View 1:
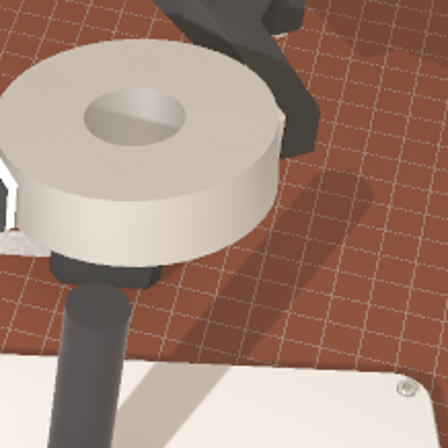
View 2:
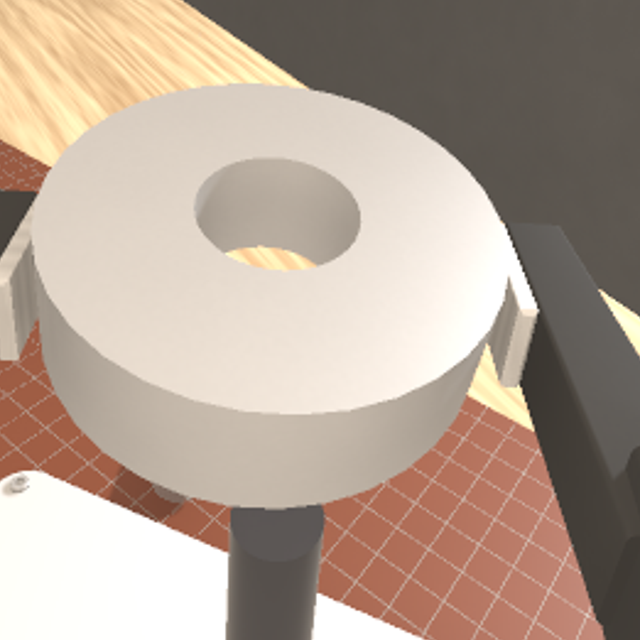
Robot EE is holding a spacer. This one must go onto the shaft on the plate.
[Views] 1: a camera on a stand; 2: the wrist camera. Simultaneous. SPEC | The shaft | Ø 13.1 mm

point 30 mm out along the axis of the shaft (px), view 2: [290, 346]
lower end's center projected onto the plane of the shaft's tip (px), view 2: [254, 501]
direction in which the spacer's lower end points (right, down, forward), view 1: [0.11, 0.82, 0.56]
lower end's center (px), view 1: [136, 181]
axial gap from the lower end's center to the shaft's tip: 34.9 mm
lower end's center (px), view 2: [265, 301]
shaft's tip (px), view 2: [277, 517]
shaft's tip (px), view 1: [98, 306]
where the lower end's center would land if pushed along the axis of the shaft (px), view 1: [118, 310]
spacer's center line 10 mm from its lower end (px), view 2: [274, 241]
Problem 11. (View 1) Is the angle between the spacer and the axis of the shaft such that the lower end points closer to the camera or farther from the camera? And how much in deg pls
6 degrees closer
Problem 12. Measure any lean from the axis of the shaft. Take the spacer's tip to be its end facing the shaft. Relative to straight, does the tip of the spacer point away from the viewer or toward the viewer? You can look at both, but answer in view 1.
toward
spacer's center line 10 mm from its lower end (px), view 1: [135, 138]
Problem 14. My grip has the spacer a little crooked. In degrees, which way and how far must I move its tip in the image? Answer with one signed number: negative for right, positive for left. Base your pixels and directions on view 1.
8°
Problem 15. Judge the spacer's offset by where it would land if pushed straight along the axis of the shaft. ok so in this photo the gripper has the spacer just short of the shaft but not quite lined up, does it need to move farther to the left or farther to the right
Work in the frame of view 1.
farther to the left
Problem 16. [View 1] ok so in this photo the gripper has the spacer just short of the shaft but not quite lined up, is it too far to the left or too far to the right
too far to the right
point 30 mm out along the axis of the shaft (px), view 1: [112, 196]
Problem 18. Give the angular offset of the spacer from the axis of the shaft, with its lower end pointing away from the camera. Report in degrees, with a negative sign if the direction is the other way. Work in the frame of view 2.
9
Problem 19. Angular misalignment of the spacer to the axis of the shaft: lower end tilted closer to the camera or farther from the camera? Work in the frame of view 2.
farther
